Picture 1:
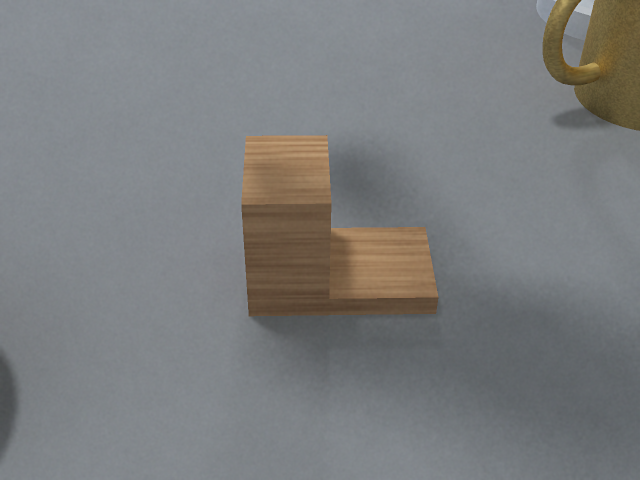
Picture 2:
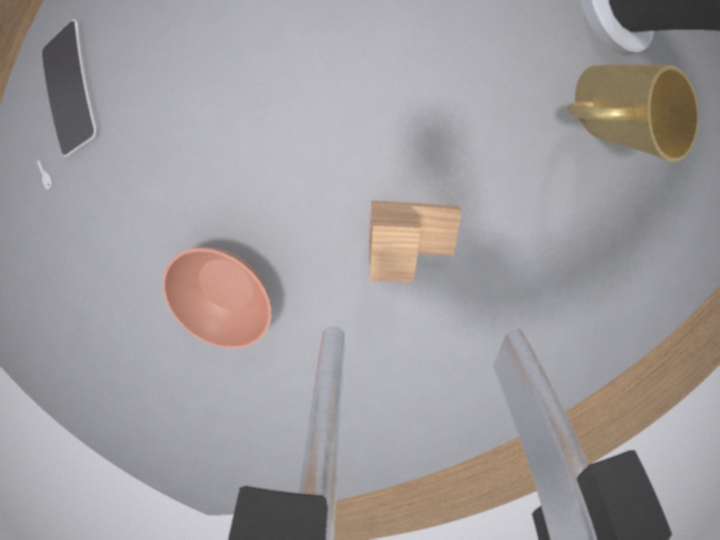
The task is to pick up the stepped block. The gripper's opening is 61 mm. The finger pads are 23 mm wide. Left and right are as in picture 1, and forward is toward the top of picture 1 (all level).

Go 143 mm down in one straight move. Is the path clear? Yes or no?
Yes
